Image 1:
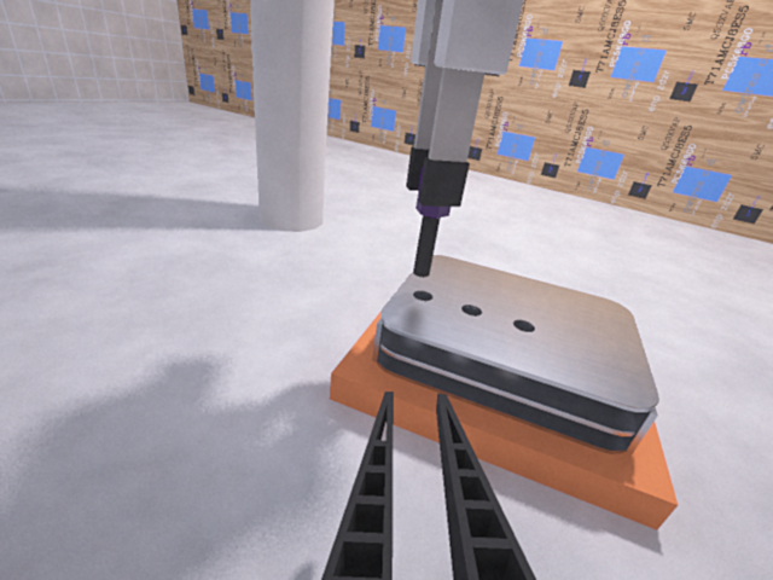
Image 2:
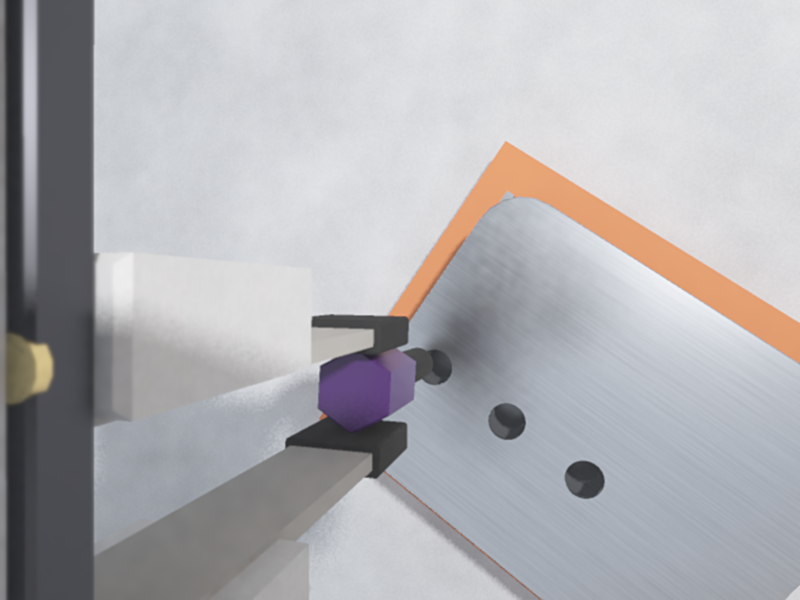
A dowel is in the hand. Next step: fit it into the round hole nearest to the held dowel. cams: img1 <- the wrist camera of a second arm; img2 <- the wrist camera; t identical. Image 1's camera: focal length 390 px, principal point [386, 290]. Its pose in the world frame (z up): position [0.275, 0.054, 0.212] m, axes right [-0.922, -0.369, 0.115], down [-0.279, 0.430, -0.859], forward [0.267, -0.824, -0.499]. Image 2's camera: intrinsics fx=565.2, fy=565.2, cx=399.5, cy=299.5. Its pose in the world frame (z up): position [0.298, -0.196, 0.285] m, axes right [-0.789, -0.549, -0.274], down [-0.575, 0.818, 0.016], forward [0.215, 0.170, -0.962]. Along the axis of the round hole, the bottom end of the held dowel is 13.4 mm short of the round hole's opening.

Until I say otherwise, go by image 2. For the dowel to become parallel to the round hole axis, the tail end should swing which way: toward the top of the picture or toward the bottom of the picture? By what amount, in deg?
down, 1 deg
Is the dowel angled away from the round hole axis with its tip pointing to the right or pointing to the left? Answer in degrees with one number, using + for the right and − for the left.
-1
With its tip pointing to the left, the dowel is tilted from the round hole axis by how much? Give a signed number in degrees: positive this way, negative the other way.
1
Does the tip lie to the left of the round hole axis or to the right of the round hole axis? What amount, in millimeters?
left, 2.6 mm
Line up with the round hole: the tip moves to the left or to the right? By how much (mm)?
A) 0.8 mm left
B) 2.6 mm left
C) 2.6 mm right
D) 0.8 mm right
C
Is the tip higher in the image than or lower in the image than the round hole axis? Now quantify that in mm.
higher, 3.1 mm
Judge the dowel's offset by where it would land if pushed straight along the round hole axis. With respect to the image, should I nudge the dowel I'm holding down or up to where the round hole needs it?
down
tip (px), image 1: [421, 274]
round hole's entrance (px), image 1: [423, 295]
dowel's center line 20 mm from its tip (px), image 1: [426, 243]
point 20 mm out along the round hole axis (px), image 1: [428, 266]
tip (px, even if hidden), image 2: [418, 363]
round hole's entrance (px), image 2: [434, 367]
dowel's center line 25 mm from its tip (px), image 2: [397, 371]
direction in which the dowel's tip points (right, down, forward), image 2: [0.27, 0.01, 0.96]
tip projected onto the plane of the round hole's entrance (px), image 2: [427, 358]
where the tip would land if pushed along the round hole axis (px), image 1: [417, 293]
